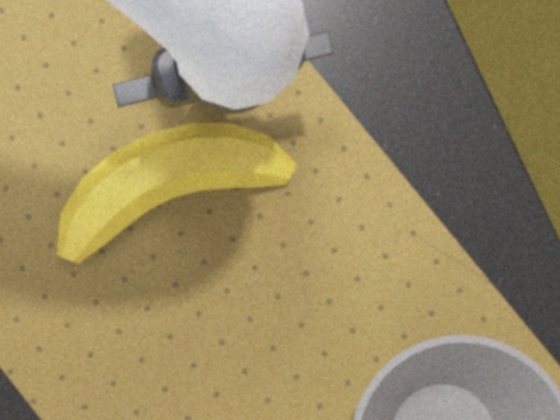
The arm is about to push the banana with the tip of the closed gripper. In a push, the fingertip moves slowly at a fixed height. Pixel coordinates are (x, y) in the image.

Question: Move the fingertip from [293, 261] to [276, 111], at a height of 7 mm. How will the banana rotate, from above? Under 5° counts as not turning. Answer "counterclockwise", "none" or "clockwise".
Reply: counterclockwise
